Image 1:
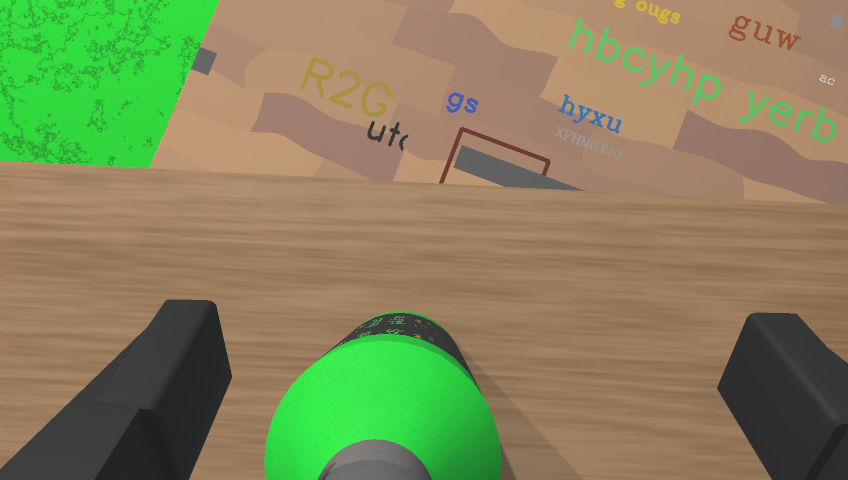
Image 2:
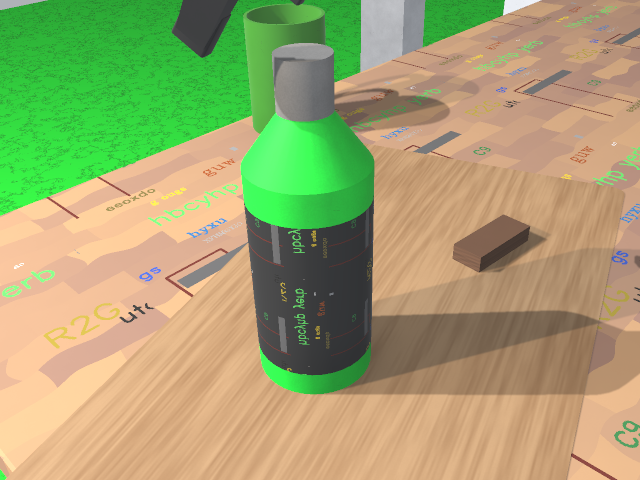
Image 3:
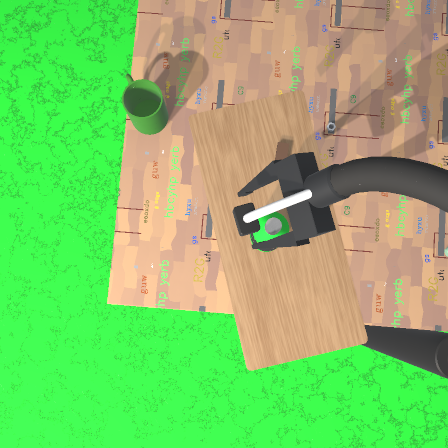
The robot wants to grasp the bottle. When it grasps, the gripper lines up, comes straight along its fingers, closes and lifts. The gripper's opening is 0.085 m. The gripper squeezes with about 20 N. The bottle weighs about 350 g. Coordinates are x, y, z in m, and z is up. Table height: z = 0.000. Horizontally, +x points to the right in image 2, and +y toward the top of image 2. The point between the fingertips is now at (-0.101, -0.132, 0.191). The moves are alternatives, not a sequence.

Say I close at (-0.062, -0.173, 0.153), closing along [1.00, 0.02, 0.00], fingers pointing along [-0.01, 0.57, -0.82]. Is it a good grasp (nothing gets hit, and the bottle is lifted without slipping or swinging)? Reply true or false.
true

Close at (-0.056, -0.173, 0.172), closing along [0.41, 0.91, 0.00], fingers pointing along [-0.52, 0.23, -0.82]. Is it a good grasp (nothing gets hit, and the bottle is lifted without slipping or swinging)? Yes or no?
No

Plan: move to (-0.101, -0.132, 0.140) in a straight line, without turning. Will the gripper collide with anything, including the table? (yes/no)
no

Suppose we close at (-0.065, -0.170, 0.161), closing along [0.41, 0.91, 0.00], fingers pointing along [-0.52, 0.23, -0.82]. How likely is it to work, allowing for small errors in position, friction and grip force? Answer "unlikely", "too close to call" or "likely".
likely

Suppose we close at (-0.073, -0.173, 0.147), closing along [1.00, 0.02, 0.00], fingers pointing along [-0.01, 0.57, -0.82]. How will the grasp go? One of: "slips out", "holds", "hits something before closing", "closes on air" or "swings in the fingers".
holds

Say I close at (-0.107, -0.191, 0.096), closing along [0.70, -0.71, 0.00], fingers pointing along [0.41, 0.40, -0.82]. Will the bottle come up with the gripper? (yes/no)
no

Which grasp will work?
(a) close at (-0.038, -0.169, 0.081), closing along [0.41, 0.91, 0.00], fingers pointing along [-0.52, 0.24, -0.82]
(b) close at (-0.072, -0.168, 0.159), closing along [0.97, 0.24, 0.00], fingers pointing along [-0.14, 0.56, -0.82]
(b)

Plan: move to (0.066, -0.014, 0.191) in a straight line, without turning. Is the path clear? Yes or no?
Yes

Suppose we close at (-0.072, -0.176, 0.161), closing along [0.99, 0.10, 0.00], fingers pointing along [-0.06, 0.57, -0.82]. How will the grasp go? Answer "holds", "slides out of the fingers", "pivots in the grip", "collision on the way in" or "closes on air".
holds

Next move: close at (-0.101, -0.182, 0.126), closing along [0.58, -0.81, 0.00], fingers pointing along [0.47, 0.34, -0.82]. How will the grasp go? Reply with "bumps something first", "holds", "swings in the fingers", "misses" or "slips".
slips
